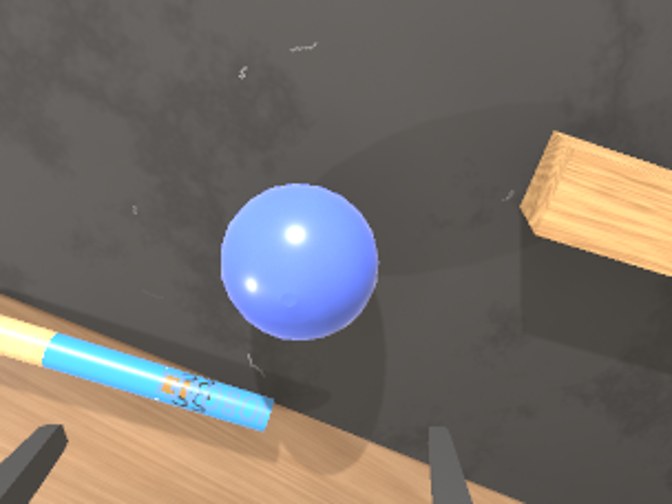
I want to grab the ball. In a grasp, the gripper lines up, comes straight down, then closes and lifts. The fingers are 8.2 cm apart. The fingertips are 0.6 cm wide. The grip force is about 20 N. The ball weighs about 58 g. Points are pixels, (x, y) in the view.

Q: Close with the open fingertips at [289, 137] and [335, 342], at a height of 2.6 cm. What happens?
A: It's held firmly, and lifts cleanly.
